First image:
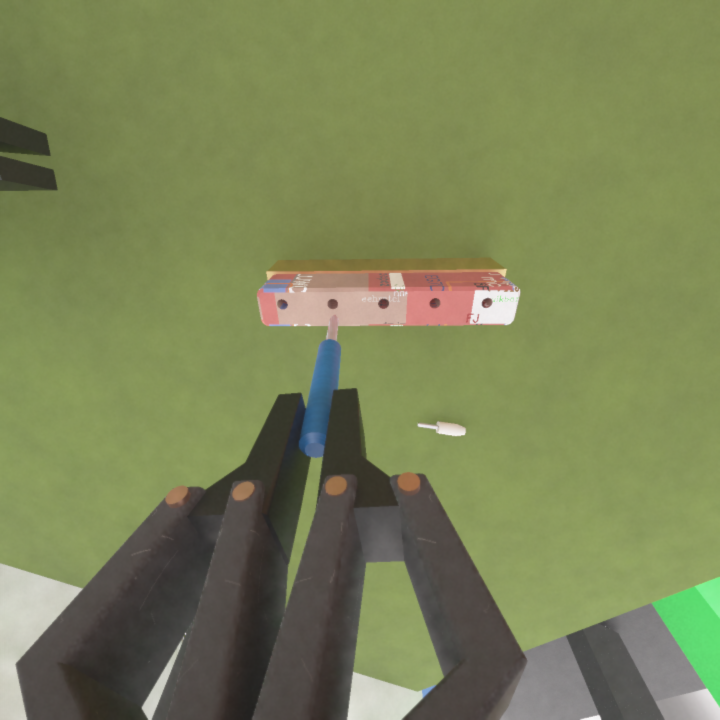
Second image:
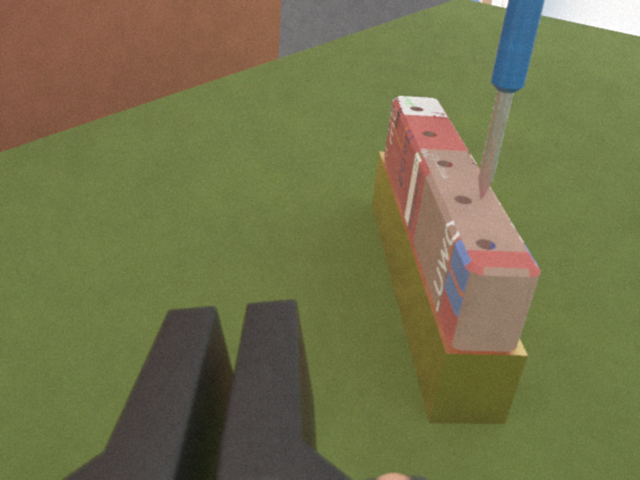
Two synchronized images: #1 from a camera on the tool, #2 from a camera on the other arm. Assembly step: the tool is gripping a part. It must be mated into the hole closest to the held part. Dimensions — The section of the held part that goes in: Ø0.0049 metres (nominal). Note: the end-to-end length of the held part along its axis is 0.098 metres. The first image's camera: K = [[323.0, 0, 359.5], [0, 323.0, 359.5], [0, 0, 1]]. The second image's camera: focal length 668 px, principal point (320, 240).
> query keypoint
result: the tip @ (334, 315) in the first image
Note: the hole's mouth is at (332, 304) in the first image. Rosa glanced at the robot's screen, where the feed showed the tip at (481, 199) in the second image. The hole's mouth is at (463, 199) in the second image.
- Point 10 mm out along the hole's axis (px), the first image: (330, 311)
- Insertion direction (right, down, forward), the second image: [-0.08, 0.85, 0.52]
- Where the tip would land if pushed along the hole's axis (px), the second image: (481, 199)
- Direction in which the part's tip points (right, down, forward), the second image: [-0.09, 0.87, 0.49]
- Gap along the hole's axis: 0.2 mm
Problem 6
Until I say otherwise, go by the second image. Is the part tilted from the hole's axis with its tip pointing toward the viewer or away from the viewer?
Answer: Toward
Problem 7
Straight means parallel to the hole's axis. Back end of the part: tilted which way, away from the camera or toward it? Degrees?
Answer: Away from the camera, 2°
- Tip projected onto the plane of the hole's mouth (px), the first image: (334, 314)
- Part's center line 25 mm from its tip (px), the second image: (497, 126)
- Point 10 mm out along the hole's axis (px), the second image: (469, 172)
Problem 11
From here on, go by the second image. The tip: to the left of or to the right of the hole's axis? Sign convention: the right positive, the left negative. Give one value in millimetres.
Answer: +5.6
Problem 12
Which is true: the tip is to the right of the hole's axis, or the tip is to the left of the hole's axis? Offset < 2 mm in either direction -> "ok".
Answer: Right
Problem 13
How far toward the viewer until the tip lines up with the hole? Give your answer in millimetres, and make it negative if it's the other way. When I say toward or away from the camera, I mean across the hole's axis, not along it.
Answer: +3.0
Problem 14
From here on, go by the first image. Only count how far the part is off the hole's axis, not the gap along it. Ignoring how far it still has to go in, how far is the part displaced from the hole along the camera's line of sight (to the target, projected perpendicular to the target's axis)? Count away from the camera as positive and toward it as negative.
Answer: +5.7 mm
